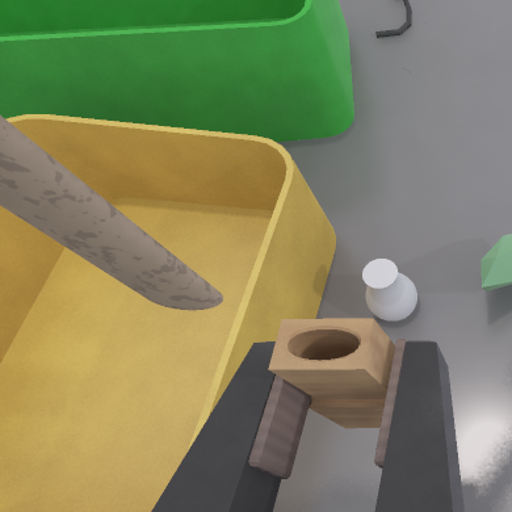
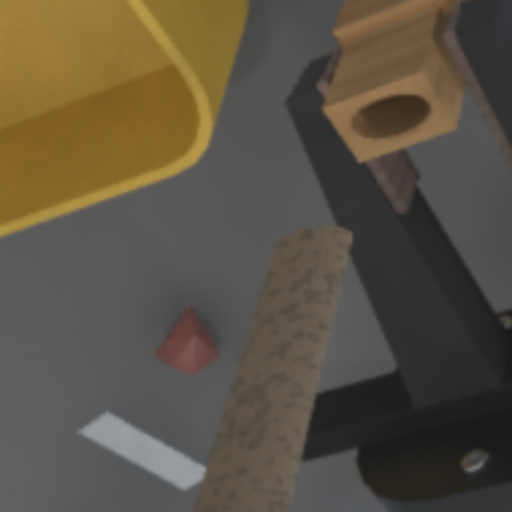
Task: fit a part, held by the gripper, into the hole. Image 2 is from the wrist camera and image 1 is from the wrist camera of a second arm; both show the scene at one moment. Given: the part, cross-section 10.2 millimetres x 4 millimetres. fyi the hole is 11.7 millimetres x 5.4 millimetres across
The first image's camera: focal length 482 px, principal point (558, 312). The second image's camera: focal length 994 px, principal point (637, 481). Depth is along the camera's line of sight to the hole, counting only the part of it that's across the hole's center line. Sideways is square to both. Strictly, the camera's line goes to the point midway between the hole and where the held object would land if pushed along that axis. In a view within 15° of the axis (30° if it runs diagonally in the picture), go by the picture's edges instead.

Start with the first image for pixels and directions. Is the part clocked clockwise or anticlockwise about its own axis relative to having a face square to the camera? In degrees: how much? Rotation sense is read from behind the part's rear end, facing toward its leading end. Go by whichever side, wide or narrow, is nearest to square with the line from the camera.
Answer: 23° anticlockwise
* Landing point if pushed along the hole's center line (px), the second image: (343, 147)
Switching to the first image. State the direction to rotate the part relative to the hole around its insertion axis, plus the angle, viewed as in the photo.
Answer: counterclockwise, 9°
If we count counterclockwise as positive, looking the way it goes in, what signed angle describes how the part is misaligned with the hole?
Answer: -9°
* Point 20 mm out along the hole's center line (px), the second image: (363, 214)
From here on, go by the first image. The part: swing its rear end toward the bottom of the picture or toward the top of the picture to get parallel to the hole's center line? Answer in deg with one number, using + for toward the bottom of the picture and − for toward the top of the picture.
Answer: 1
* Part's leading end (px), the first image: (182, 294)
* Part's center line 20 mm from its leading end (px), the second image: (282, 354)
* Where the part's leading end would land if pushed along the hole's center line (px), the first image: (268, 352)
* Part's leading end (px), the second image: (313, 241)
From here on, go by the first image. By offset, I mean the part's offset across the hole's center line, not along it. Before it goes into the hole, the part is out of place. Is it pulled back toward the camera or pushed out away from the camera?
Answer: Pushed out
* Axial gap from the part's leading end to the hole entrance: 19.7 mm
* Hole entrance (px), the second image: (389, 119)
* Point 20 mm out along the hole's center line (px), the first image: (252, 282)
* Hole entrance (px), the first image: (322, 343)
